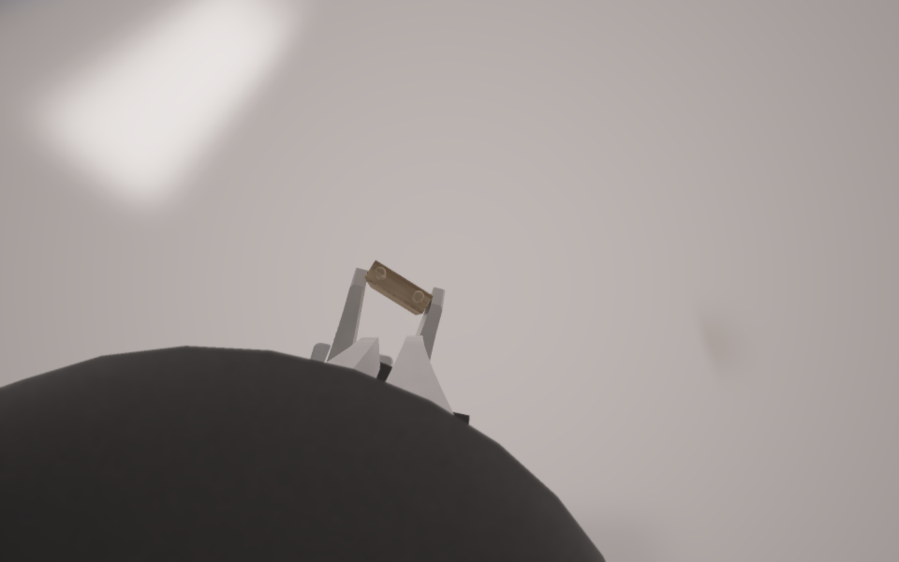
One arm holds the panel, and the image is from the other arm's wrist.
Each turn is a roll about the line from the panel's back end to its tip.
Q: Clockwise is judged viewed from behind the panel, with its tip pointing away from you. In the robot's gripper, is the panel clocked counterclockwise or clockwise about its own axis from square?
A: Counterclockwise
